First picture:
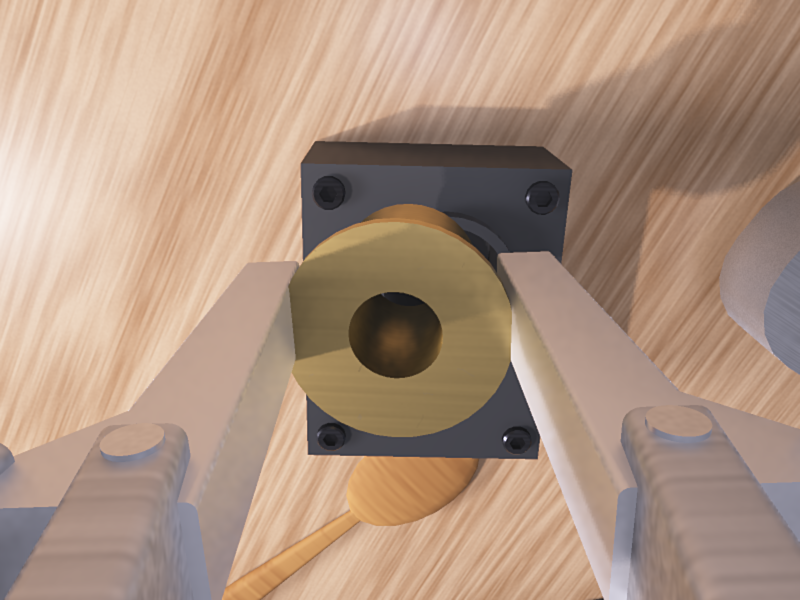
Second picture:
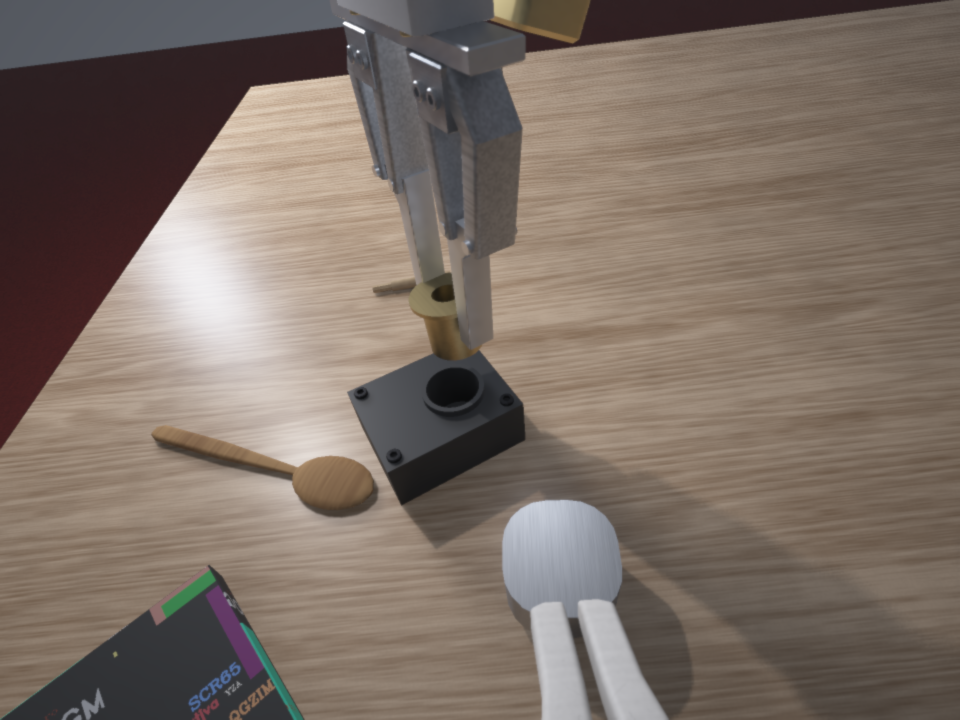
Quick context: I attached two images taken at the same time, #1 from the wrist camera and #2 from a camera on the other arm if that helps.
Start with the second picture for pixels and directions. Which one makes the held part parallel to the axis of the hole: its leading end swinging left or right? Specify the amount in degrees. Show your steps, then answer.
Leading end at [457, 343]
20 mm back along its center line: [449, 307]
If it were straight, that would be at [451, 309]
The difference has a component of 1.4 px left
At about 2.34 px/mm, that's 1.4 / 2.34 = 0.6 mm
Its tail end leans asin(0.6 / 20) = 2° that way, so its leading end points right
=> 2° left
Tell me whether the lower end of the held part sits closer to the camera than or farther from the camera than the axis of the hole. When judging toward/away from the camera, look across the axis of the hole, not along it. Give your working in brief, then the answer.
The second picture: leading end at [457, 343], hole at [452, 386]
The first picture: leading end at [408, 271], hole at [445, 287]
Let g be the gap along the axis, d the offset away from the second picture's camera, and s the offset to the right in the second picture
s ≈ 5.9 mm
In the second picture it looks 19.0 mm out along the axis: 0.67 g + 0.74 d - 0.01 s = 19.0
In the first picture it looks -4.0 mm out along the axis: 0.36 g - 0.51 d - 0.78 s = -4.0
Solving: g = 16.7 mm, d = 10.6 mm
=> Farther
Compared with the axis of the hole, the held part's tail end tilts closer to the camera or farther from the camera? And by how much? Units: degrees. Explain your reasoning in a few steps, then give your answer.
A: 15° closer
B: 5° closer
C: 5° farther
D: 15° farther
If it were straight, the held part would be seen about 47° from end-on
It's seen about 52° from end-on
Its tail end leans 52 - 47 = 5° farther from the camera, so its leading end points closer to the camera
=> C
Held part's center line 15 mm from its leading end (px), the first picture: [402, 303]
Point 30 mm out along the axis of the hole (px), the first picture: [458, 352]
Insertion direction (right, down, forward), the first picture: [0.00, -0.37, 0.93]
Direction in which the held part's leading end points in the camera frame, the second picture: [0.14, 0.74, 0.66]
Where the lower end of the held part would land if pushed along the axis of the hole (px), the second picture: [461, 368]
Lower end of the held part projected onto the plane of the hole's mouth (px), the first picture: [406, 243]
